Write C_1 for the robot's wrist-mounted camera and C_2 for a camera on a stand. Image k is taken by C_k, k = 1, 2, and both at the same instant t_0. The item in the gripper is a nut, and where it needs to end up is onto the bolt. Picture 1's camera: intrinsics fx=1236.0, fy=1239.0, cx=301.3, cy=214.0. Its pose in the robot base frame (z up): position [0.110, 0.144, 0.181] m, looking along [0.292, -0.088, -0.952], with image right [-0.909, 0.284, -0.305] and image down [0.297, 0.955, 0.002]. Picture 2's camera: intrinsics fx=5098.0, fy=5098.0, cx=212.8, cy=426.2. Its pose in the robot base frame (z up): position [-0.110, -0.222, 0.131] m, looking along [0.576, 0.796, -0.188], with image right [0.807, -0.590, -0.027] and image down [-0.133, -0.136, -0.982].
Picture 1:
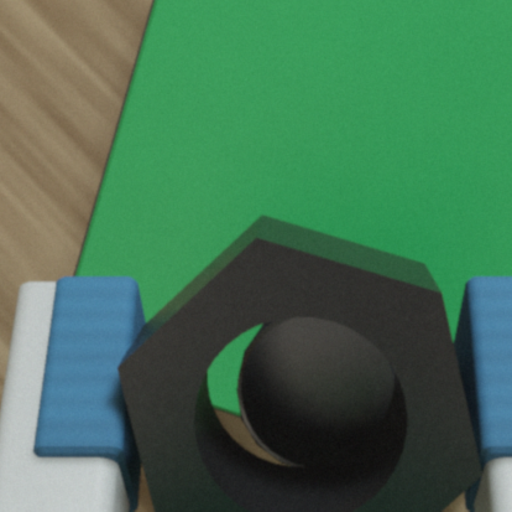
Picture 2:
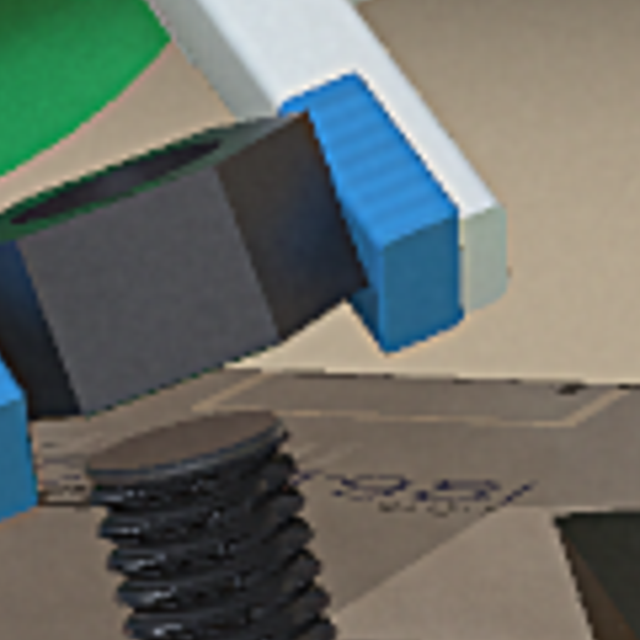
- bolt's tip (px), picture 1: (317, 391)
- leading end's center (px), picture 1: (300, 376)
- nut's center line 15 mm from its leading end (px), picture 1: (300, 415)
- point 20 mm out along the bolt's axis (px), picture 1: (299, 433)
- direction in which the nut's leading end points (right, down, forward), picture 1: [0.00, -0.13, 0.99]
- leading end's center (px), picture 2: (183, 355)
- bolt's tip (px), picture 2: (182, 440)
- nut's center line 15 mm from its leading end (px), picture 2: (124, 202)
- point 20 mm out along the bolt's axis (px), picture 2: (129, 231)
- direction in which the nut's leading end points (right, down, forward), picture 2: [0.35, 0.92, 0.15]
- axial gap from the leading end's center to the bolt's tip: 8 mm
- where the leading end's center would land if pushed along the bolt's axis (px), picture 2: (204, 440)
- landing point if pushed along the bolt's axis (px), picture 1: (308, 362)
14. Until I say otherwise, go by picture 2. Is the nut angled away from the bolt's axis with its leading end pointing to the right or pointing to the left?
right
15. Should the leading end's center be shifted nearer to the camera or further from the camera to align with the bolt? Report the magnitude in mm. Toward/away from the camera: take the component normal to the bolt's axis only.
further, 3 mm
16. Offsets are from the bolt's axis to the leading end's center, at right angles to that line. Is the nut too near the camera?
Yes
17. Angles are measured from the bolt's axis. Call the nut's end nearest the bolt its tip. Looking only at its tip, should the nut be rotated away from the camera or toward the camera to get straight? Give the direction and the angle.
Away from the camera, 2°
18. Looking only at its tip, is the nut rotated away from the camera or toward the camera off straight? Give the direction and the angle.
Toward the camera, 2°
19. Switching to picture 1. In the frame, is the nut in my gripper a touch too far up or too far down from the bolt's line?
up
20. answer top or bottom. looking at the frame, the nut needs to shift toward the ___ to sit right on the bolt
bottom
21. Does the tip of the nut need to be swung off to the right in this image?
Yes.
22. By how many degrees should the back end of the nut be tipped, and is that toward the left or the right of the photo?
6°, toward the left.
